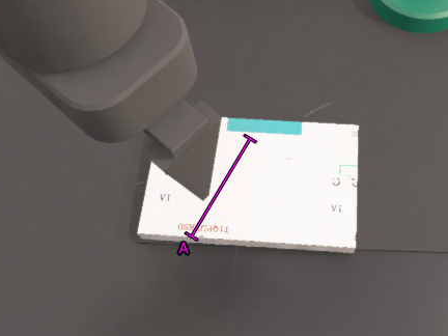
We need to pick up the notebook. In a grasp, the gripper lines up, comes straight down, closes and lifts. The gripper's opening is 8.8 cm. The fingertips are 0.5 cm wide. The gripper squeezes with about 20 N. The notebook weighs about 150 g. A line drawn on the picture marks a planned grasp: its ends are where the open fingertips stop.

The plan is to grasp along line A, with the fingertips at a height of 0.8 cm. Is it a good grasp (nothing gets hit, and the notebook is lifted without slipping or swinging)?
No
